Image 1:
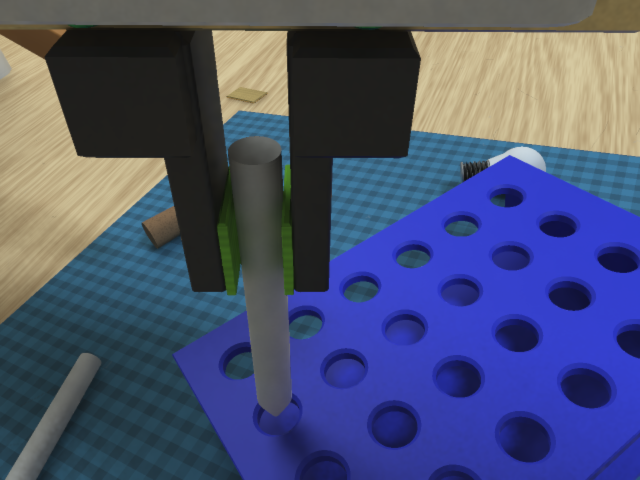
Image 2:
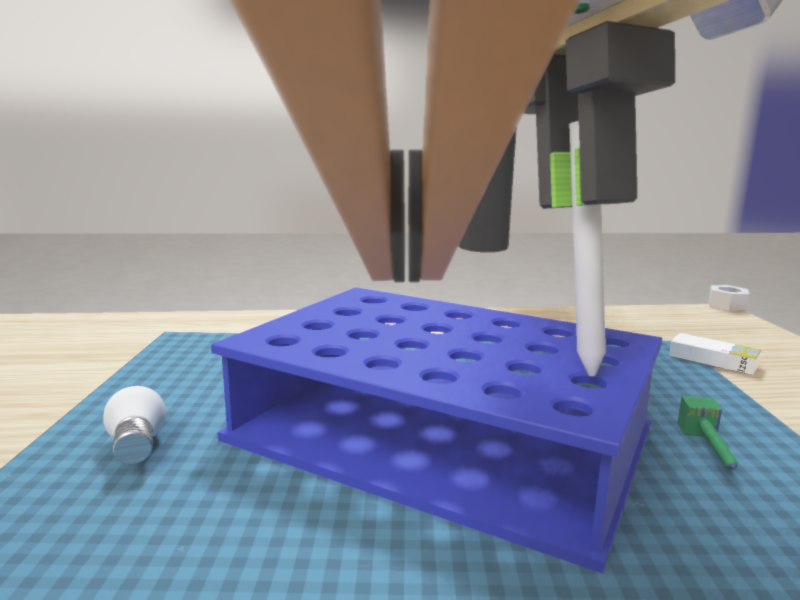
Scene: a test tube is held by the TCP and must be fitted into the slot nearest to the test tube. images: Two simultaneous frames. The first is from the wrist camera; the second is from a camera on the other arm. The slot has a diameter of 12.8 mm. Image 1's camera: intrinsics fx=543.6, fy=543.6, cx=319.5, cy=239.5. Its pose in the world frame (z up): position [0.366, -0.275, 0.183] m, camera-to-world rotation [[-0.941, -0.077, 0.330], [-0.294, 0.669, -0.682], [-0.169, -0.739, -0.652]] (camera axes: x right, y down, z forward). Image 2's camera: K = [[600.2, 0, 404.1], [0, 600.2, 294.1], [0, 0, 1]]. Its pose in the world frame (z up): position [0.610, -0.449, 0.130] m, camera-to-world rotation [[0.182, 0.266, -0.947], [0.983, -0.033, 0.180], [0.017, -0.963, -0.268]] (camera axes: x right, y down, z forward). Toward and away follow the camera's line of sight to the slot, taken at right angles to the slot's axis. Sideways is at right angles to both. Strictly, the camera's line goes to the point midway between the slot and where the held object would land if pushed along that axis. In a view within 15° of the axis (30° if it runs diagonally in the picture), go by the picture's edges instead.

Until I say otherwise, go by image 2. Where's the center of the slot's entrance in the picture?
(589, 380)
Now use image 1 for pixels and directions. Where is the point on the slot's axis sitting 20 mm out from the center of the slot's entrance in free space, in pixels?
(261, 373)
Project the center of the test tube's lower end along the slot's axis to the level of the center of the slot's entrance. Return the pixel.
(277, 415)
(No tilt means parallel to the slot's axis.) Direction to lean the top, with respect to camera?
Away from the camera.
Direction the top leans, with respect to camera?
Toward the camera.
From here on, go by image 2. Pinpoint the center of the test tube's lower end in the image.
(592, 375)
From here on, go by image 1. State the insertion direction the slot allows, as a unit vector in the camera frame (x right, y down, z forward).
[0.17, 0.74, 0.65]
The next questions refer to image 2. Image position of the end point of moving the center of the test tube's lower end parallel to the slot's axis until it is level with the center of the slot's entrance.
(591, 379)
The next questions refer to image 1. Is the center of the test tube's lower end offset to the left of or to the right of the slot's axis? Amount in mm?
0 mm
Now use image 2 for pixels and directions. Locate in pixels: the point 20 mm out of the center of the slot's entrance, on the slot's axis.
(595, 327)
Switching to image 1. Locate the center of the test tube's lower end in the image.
(275, 412)
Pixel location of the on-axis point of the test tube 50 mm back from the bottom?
(266, 294)
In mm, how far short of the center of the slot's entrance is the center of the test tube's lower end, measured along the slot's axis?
2 mm
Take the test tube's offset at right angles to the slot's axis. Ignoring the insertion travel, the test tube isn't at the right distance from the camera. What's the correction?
Move it farther from the camera.
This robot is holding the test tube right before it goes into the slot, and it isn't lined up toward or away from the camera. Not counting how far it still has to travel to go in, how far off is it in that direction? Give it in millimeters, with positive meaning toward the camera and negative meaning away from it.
+1 mm
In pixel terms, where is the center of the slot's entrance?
(277, 412)
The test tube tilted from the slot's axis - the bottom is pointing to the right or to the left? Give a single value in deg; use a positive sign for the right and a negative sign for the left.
-9
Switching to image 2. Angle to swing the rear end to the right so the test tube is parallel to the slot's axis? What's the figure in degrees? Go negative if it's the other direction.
7
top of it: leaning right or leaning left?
left
